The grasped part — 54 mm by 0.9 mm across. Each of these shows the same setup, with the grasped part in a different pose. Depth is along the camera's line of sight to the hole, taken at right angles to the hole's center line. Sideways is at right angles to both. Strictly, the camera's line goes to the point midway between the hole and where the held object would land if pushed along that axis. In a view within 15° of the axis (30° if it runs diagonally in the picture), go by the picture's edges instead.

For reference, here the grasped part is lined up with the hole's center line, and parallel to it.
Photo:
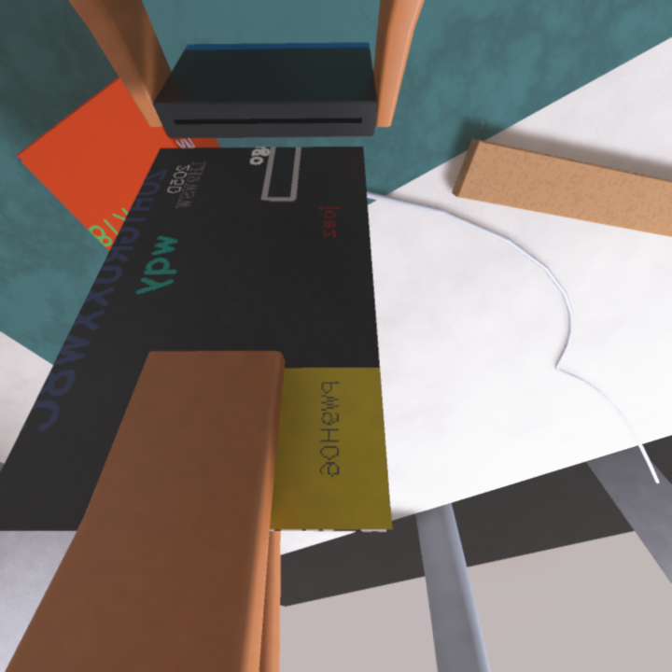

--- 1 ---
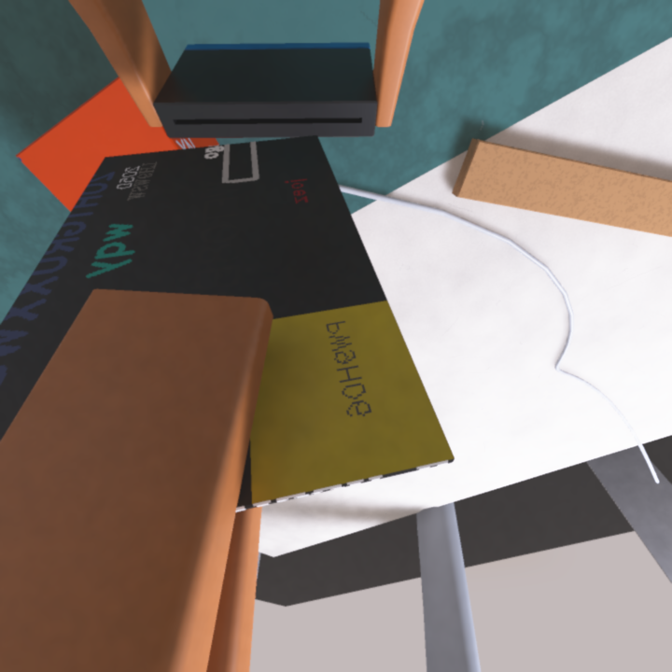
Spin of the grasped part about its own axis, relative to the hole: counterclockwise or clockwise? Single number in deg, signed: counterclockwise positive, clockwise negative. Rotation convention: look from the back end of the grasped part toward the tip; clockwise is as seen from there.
0
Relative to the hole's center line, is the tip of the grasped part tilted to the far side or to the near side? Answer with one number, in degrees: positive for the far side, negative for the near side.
13
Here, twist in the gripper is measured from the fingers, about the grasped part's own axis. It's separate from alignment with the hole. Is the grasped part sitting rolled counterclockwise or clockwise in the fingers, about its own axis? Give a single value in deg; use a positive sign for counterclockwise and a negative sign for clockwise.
-2
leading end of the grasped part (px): (215, 147)
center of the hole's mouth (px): (267, 121)
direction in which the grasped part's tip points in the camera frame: [-0.20, -0.77, 0.60]

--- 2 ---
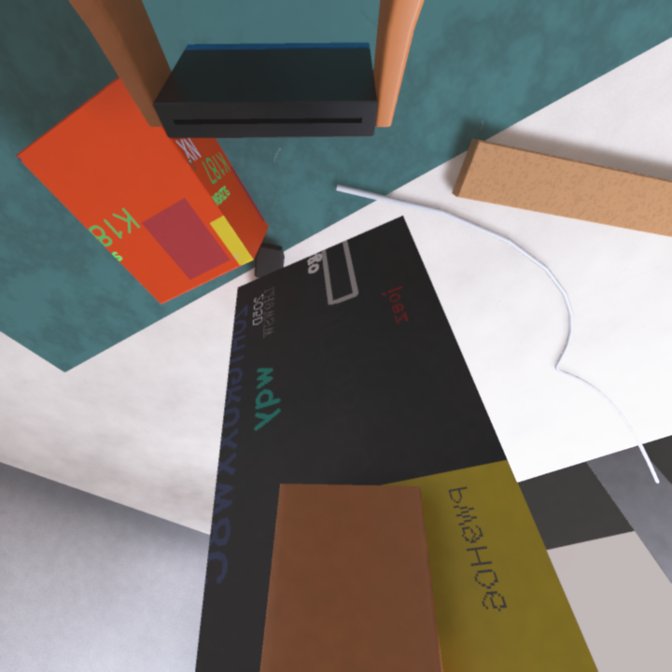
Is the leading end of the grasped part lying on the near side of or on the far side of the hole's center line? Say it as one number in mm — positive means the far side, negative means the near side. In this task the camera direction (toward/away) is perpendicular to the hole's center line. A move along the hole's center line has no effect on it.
16.4
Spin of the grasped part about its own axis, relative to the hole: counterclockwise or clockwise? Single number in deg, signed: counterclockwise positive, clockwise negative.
23
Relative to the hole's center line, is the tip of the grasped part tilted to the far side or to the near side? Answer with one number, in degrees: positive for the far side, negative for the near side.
8
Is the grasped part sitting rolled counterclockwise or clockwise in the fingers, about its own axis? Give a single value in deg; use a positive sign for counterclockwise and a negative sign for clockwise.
22
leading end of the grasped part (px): (314, 254)
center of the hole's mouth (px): (267, 121)
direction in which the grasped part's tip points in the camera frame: [-0.11, -0.80, 0.59]

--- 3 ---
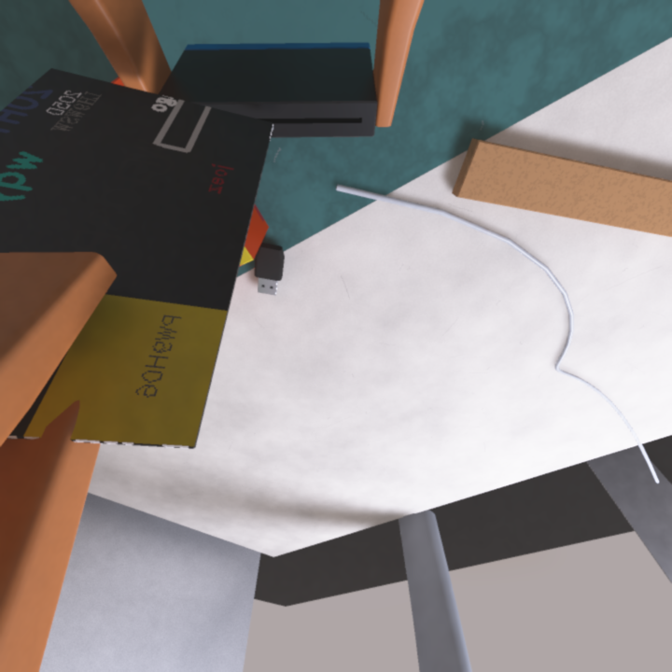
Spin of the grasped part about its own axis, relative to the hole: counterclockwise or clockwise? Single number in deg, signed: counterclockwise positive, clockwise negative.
-13
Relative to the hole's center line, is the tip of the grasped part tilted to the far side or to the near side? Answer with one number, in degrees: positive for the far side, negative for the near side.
0
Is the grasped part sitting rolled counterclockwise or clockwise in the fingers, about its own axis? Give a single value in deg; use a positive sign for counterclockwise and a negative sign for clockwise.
-13
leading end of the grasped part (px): (169, 98)
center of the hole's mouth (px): (267, 121)
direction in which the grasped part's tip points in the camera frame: [0.02, -0.86, 0.50]

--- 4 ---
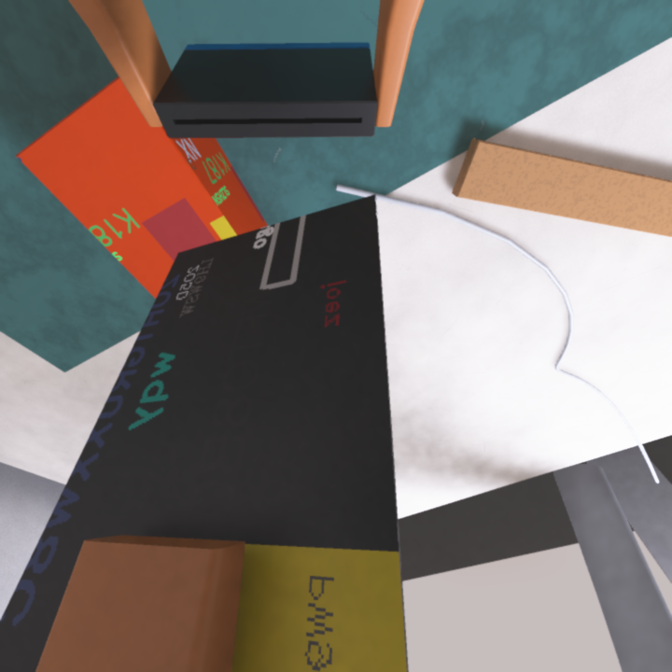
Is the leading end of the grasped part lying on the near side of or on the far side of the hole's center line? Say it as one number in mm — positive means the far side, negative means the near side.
4.1
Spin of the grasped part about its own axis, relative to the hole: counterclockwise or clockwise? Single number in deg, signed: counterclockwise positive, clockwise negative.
19
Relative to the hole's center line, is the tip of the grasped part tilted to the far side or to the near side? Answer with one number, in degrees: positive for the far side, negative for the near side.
4
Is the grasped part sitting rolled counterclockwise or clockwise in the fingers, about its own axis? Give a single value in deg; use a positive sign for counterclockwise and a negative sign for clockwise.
-3
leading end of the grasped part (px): (267, 227)
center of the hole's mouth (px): (267, 121)
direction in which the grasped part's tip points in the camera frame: [0.04, -0.83, 0.56]

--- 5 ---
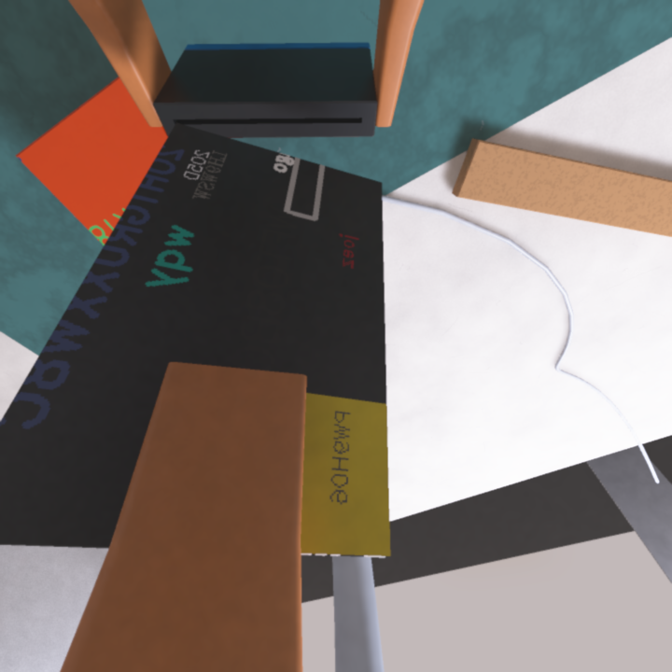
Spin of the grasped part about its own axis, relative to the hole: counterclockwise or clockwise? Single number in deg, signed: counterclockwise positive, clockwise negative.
-15
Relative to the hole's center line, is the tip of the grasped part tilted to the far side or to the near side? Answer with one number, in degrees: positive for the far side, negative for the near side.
-1
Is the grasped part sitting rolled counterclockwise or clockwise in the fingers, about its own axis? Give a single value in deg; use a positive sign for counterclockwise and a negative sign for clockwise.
0
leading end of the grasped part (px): (285, 155)
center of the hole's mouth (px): (267, 121)
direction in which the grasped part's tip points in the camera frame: [0.06, -0.87, 0.48]

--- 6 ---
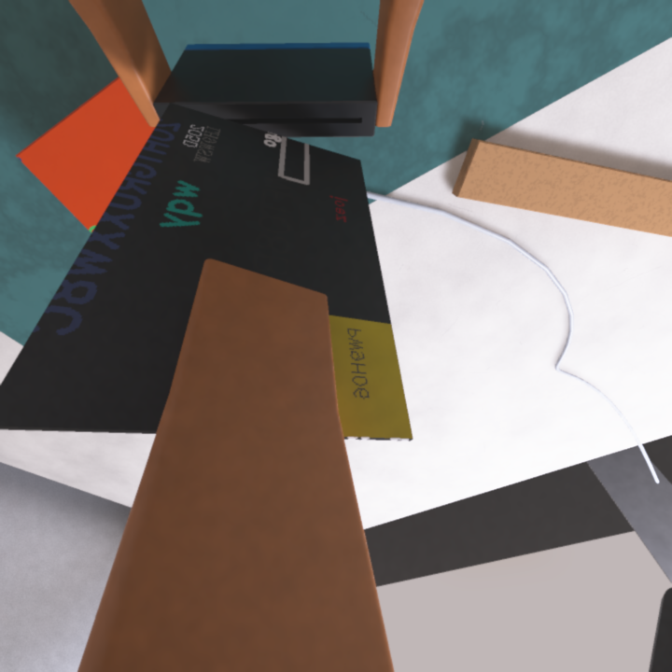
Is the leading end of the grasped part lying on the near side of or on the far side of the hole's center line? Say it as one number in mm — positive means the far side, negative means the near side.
1.4
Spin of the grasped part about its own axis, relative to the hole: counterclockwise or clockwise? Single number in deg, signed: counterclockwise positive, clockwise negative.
-18
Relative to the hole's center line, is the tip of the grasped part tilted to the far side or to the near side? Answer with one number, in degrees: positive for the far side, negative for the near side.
5
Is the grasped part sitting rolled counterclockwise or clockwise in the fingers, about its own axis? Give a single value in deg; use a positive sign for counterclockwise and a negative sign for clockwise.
11
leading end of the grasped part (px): (273, 134)
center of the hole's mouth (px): (267, 121)
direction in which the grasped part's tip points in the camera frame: [-0.05, -0.83, 0.55]

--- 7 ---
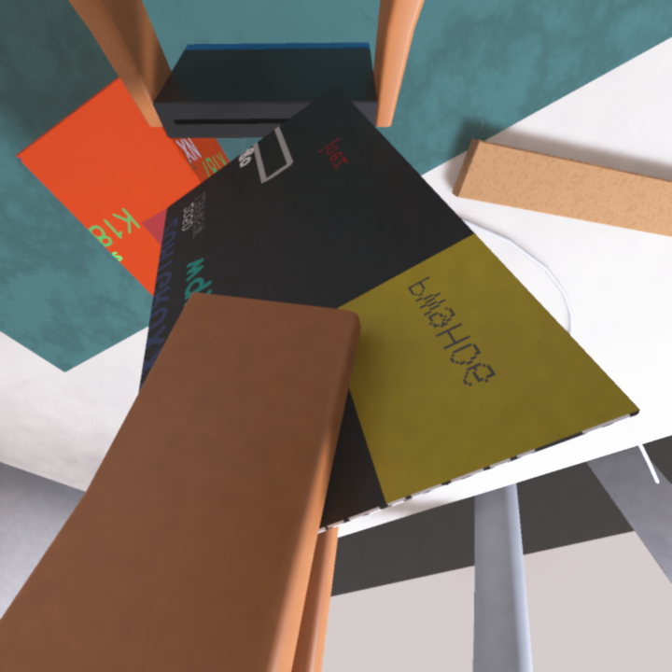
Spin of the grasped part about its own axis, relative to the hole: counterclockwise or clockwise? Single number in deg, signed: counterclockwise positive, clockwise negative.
25
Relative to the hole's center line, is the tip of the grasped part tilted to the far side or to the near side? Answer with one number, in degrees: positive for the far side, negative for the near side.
14
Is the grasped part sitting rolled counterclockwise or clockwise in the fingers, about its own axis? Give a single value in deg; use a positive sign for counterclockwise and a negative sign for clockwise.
13
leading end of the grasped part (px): (246, 152)
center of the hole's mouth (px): (267, 121)
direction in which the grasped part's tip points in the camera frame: [-0.25, -0.76, 0.60]
